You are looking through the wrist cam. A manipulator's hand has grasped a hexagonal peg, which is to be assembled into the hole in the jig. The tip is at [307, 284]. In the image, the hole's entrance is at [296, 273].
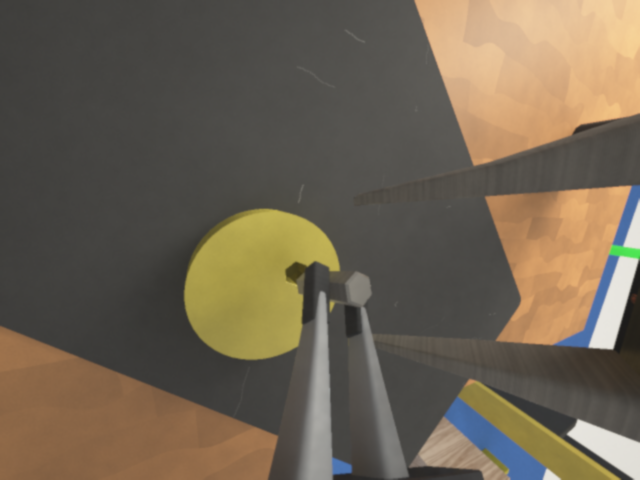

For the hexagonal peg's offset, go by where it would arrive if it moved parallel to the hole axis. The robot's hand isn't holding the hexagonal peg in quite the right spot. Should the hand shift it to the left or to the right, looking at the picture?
It should shift it to the right.

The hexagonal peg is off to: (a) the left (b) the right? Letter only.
a
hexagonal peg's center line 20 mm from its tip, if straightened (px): [323, 298]

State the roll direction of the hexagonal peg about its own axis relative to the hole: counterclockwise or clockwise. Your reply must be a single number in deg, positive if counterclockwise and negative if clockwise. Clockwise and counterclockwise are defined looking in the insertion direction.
-2
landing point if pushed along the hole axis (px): [295, 273]

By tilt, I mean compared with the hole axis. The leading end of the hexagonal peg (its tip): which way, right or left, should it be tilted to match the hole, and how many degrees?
Right, 7°

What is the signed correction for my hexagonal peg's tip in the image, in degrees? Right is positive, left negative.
7°
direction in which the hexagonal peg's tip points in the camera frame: [-0.55, 0.07, 0.83]

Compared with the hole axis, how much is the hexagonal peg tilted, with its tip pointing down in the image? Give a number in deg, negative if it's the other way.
16

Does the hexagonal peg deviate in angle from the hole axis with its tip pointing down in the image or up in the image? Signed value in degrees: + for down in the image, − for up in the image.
16
